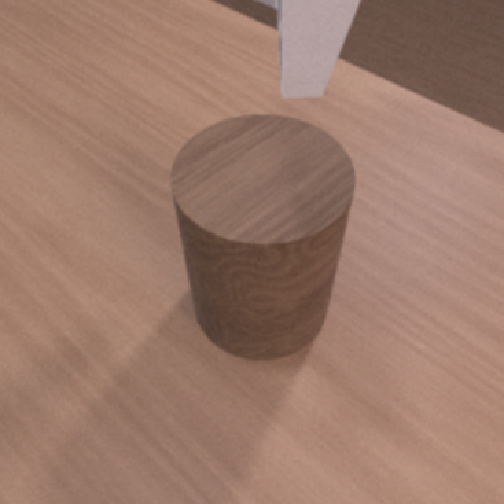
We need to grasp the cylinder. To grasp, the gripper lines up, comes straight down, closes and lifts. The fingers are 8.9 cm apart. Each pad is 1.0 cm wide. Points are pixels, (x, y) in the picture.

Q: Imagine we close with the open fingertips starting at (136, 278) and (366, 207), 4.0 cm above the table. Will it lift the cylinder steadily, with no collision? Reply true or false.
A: true
